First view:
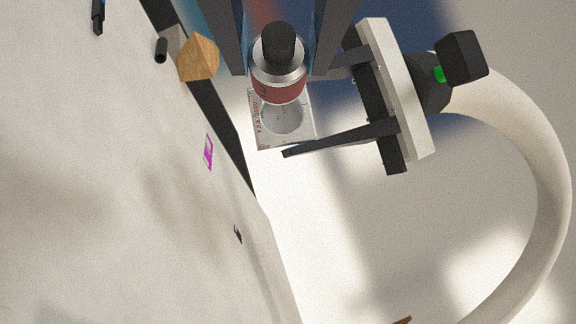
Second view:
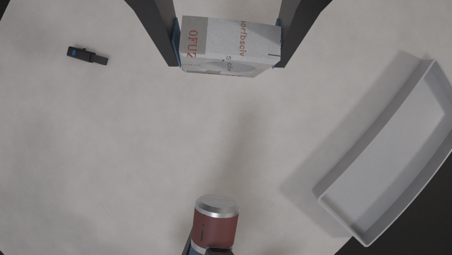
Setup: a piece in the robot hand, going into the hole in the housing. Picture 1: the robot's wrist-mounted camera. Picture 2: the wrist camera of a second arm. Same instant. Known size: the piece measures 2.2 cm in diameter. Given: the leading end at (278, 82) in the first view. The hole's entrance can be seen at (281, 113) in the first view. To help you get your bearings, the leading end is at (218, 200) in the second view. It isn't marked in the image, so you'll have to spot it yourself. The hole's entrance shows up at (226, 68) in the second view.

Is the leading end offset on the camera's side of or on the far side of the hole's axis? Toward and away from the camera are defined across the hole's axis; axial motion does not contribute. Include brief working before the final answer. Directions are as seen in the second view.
The second view: leading end at (218, 200), hole at (226, 68)
The first view: leading end at (278, 82), hole at (281, 113)
Let g be the gap along the axis, d the offset away from the second view's camera, and s the offset to the right in the second view
s ≈ -0.1 mm
In the second view it looks 62.4 mm out along the axis: 0.98 g + 0.2 d = 62.4
In the first view it looks -6.0 mm across the axis (right is positive): -0.78 d + 0.62 s = -6.0
Solving: g = 62.1 mm, d = 7.6 mm
Final answer: far side
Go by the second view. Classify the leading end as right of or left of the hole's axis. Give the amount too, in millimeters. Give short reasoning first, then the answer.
Leading end at (218, 200), hole at (226, 68)
Gap along the axis ≈ 62.1 mm
Pushed straight in, it lands at (225, 72)
Its miss has a component of 0.2 px left
Scale that way ≈ 2.17 px/mm
Offset = 0.2 / 2.17 = 0.1 mm
Final answer: 0.1 mm left
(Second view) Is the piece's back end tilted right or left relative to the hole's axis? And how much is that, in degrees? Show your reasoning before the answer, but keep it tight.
Leading end at (218, 200)
20 mm back along its center line: (213, 235)
If it were straight, that would be at (216, 236)
The difference has a component of 2.9 px left
At about 1.95 px/mm, that's 2.9 / 1.95 = 1.5 mm
Its back end leans asin(1.5 / 20) = 4° that way, so its leading end points right
Final answer: 4° left
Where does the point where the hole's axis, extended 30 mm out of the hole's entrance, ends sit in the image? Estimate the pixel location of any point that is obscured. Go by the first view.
(287, 99)
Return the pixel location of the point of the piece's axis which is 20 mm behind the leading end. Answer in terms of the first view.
(278, 62)
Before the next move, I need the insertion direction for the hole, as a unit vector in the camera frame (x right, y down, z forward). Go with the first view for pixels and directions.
[-0.11, 0.10, 0.99]
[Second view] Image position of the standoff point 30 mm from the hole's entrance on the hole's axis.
(222, 136)
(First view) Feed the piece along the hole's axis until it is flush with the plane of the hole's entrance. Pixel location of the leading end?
(269, 116)
